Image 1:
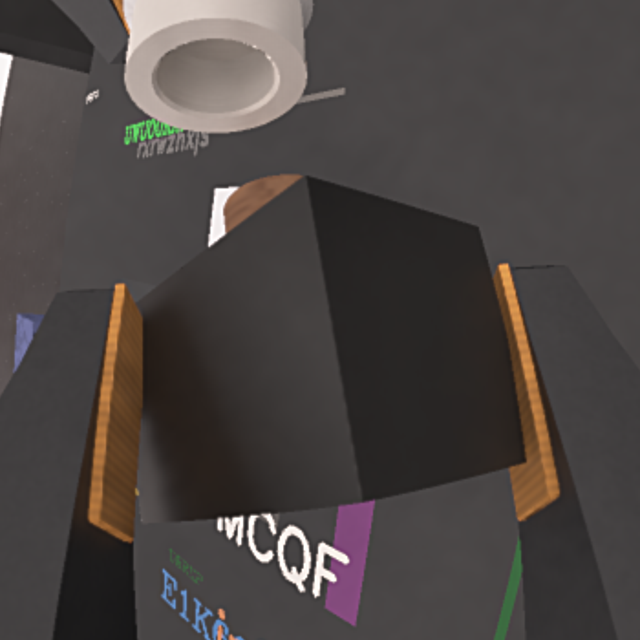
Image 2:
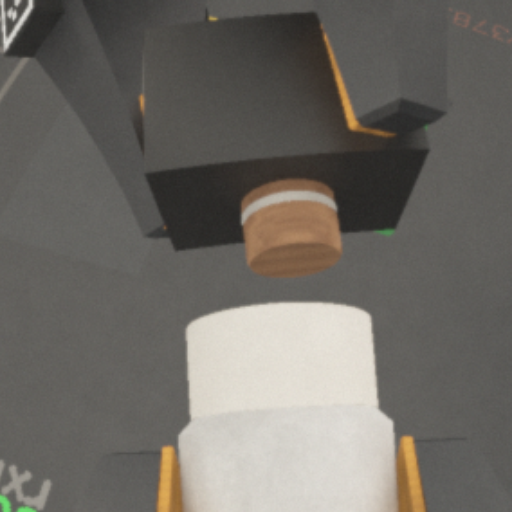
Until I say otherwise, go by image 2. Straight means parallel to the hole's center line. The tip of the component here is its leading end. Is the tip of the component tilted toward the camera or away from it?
toward

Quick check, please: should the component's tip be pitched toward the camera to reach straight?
No

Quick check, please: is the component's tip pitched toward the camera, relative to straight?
Yes

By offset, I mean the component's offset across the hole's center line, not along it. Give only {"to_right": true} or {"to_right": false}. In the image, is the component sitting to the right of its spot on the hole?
{"to_right": true}

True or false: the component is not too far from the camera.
False

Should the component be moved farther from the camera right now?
No

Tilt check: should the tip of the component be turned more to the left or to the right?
left
